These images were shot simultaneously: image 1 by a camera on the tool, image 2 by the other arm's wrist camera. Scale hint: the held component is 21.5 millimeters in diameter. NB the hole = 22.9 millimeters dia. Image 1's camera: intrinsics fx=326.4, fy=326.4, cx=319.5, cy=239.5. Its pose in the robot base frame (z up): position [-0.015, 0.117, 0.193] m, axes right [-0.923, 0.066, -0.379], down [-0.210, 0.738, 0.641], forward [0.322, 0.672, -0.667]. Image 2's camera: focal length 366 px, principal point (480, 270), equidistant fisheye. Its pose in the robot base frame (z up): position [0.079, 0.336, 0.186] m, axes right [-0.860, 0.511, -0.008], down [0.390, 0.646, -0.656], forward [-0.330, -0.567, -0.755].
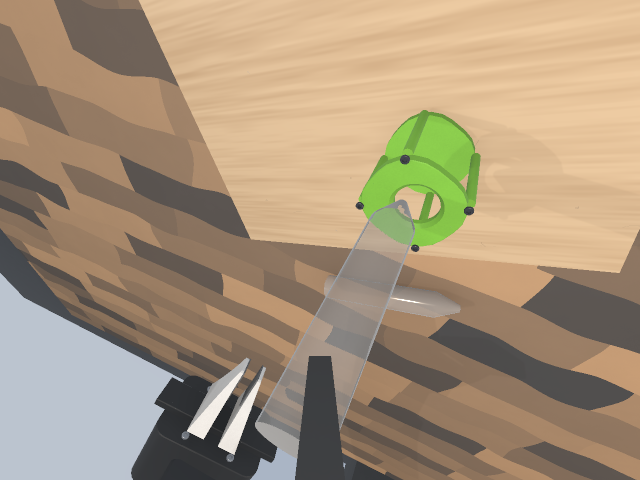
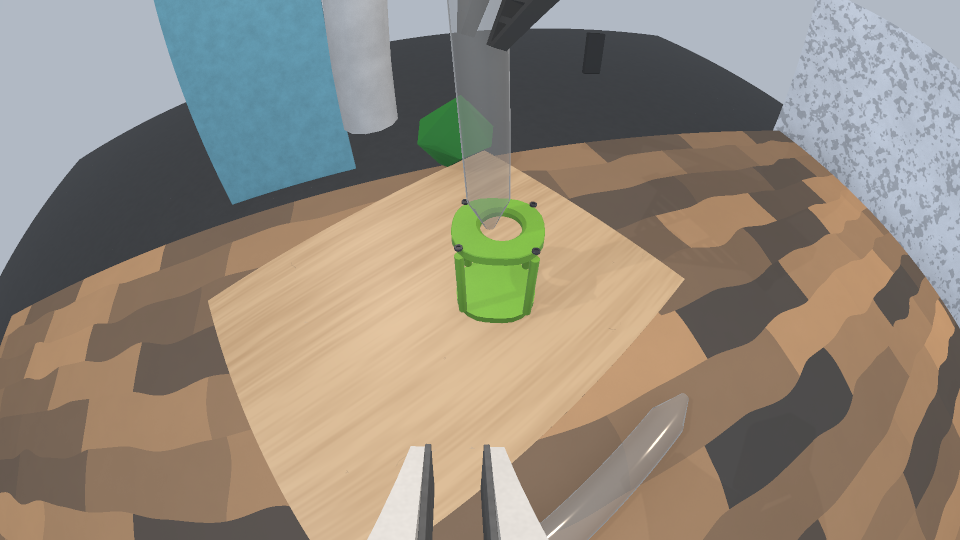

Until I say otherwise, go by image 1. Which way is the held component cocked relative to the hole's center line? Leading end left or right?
right
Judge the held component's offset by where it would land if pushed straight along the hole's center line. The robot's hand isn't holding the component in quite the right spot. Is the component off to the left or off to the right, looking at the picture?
It's off to the left.
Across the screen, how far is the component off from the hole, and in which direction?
7 mm to the left
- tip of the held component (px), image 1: (402, 204)
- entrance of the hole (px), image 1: (415, 207)
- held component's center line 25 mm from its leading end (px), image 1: (387, 234)
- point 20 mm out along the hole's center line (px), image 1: (407, 232)
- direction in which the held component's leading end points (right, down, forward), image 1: [0.42, -0.63, 0.65]
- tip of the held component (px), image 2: (489, 226)
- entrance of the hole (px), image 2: (501, 223)
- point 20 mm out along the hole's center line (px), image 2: (502, 193)
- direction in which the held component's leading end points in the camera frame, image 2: [0.05, 0.64, 0.77]
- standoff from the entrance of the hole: 0 mm
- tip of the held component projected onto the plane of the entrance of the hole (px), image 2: (489, 226)
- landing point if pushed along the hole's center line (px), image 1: (402, 203)
